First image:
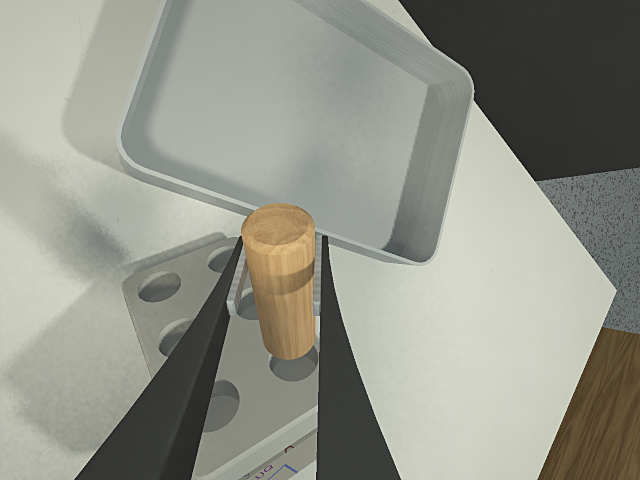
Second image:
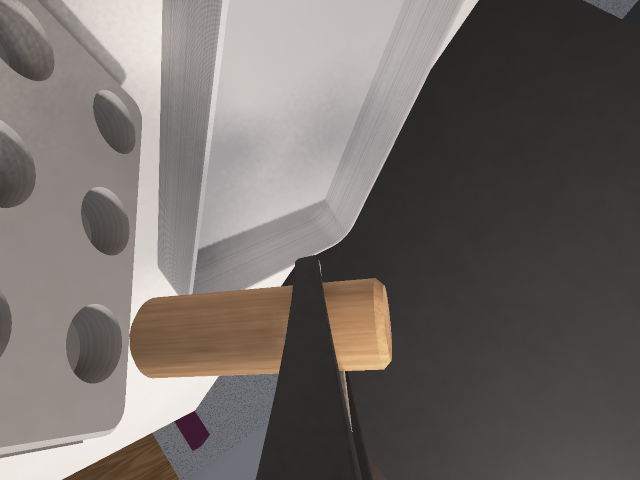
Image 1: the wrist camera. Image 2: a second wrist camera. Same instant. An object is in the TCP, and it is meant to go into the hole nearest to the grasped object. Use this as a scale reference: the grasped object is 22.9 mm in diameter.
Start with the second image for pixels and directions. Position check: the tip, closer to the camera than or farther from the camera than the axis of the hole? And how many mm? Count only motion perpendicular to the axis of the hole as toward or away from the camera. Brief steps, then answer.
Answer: The second image: tip at (151, 337), hole at (96, 342)
The first image: tip at (289, 337), hole at (293, 358)
Let g be the gap along the axis, d the offset away from the second image's camera, and s the offset downward in the second image
s ≈ 0.7 mm
In the second image it looks 14.0 mm out along the axis: 0.78 g + 0.63 d = 14.0
In the first image it looks -1.0 mm across the axis (right is positive): 0.8 d + 0.59 s = -1.0
Solving: g = 19.4 mm, d = -1.8 mm
=> 1.8 mm closer

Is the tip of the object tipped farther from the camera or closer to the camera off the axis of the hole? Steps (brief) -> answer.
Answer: Tip at (151, 337)
50 mm back along its center line: (317, 326)
If it were straight, that would be at (318, 313)
The difference has a component of 2.0 px closer to the camera
At about 0.7 px/mm, that's 2.0 / 0.7 = 2.9 mm
Its tail end leans asin(2.9 / 50) = 3° that way, so its tip points farther from the camera
=> Farther

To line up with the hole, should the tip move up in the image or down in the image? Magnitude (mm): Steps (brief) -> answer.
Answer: Tip at (151, 337), hole at (96, 342)
Gap along the axis ≈ 19.4 mm
Pushed straight in, it lands at (92, 345)
Its miss has a component of 2.3 px down in the image
Scale that way ≈ 3.38 px/mm
Offset = 2.3 / 3.38 = 0.7 mm
=> 0.7 mm up

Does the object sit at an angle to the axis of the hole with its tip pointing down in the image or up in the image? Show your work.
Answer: Tip at (151, 337)
50 mm back along its center line: (317, 326)
If it were straight, that would be at (318, 313)
The difference has a component of 12.9 px down in the image
At about 3.79 px/mm, that's 12.9 / 3.79 = 3.4 mm
Its tail end leans asin(3.4 / 50) = 4° that way, so its tip points up in the image
=> Up
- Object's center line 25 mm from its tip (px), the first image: (286, 304)
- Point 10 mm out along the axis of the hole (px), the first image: (292, 346)
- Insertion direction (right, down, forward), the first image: [0.00, 0.75, 0.66]
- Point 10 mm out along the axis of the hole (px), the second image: (126, 338)
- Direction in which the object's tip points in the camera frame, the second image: [-0.97, 0.11, 0.22]
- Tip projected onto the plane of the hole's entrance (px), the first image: (291, 361)

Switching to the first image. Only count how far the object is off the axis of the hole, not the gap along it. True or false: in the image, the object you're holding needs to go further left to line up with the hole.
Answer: False

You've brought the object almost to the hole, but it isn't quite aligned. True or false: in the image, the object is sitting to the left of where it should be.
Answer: True
